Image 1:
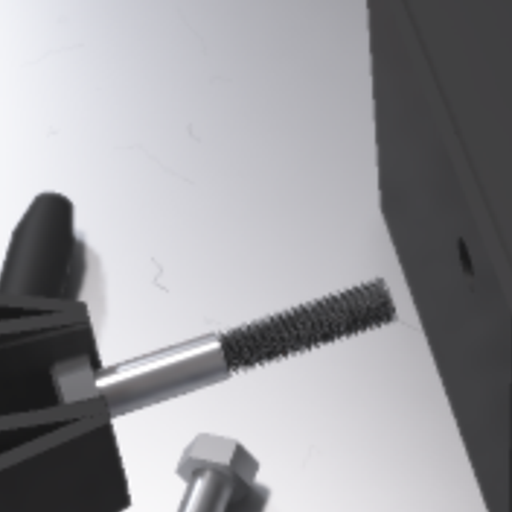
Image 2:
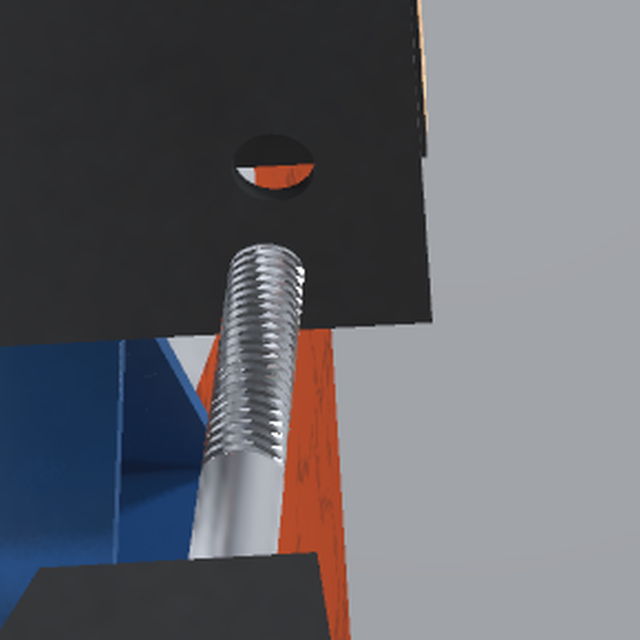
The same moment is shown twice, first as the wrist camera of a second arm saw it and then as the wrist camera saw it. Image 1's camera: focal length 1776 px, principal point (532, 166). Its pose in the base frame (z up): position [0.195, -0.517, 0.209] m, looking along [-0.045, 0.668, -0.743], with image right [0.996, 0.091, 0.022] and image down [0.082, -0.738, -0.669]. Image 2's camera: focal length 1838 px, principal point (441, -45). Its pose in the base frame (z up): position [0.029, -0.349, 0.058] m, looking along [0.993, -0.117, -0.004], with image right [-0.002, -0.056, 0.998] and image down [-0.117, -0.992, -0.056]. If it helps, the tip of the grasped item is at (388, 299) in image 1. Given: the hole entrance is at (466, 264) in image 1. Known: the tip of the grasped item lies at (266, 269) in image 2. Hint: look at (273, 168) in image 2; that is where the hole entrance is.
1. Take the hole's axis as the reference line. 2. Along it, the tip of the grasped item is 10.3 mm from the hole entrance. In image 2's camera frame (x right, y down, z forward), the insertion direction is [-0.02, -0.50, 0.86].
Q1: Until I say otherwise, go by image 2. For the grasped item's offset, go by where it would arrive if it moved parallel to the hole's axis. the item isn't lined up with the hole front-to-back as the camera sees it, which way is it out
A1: back, away from the camera

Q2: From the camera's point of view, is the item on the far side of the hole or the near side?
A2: The far side

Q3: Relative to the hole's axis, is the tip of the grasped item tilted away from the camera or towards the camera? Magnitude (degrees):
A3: Towards, 5°

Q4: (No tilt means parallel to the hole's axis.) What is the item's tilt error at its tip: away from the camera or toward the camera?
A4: The tip is off by 5° toward the camera.
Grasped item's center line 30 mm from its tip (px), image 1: (141, 382)
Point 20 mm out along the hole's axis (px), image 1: (303, 303)
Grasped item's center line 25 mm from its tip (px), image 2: (235, 531)
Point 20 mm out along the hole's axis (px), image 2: (258, 331)
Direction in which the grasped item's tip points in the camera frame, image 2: [0.01, -0.57, 0.82]
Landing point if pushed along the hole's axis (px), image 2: (274, 189)
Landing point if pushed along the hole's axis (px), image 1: (471, 279)
